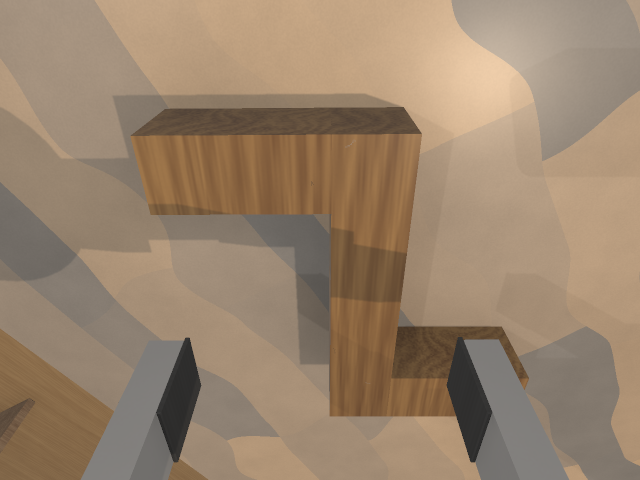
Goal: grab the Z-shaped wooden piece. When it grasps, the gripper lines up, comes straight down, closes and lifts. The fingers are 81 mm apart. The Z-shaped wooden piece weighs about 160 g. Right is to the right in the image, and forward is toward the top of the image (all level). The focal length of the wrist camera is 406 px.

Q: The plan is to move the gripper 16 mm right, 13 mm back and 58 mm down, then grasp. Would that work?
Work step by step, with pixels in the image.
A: Open fingertips: [269, 283] and [447, 282]
Their height above the table: 15 mm
Way in: clear.
The fingers overlap it by 19 mm from their tips.
Width at the pads: 28 mm
Once gripped, the pads press on it head-on.
Weight: about 160 g
Center of mass: [361, 282], 2 mm horizontally from the middle of where it's gripped
The pads can hold that.
Answer: Yes.

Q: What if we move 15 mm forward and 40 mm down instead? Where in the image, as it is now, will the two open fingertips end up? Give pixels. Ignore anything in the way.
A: [217, 254] and [429, 253]

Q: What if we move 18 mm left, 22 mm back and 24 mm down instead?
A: [175, 354] and [380, 354]

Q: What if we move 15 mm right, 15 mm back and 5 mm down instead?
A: [251, 380] and [484, 380]

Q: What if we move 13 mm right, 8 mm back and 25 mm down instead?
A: [249, 325] and [463, 324]

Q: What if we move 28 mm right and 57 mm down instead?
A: [295, 259] and [481, 259]

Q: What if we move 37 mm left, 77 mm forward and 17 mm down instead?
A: [20, 101] and [339, 99]

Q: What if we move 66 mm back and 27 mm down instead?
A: [234, 415] and [411, 415]

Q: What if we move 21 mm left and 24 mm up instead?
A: [93, 430] and [395, 430]
